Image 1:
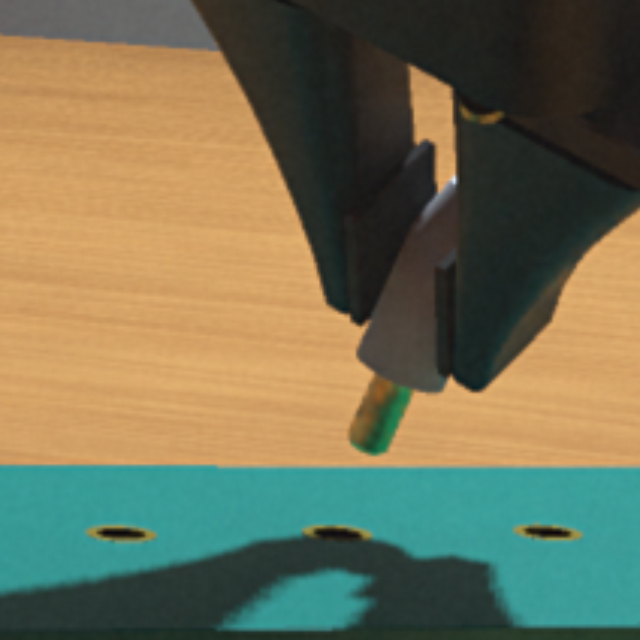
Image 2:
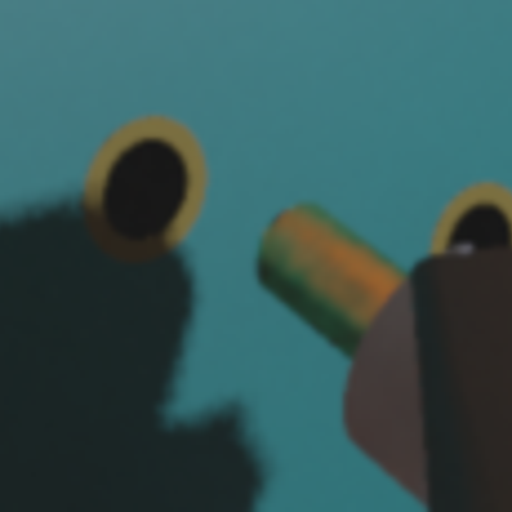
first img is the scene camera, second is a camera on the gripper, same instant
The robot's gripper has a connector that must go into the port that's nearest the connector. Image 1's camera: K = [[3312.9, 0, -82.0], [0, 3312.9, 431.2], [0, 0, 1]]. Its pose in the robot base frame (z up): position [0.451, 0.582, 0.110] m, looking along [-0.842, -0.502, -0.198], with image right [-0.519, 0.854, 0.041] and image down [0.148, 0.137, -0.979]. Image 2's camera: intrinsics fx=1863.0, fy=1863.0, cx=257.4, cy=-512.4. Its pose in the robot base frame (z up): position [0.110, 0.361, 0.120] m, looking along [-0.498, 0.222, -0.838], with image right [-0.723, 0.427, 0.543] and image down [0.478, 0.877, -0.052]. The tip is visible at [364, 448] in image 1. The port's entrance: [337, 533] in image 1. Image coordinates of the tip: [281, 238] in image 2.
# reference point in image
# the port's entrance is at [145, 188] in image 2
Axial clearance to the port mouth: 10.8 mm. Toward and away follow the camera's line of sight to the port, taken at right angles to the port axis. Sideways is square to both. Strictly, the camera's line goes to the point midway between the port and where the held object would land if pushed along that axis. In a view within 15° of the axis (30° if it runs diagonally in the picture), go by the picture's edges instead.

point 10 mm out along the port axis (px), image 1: [342, 454]
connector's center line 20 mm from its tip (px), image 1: [428, 306]
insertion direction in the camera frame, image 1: [-0.04, 0.98, 0.20]
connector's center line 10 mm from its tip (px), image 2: [407, 338]
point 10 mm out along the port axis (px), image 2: [232, 234]
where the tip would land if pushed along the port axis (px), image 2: [186, 189]
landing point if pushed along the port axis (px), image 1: [358, 532]
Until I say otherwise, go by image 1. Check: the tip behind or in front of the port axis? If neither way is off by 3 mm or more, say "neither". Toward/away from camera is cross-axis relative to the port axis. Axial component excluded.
neither
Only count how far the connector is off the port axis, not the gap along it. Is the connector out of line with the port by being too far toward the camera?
No
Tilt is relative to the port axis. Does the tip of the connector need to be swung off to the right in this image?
Yes.
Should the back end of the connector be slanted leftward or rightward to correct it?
It should be slanted leftward.
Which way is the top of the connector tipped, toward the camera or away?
toward
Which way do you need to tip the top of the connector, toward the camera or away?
away
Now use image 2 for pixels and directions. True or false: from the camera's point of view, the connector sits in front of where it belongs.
False
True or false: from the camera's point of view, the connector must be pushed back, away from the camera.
False
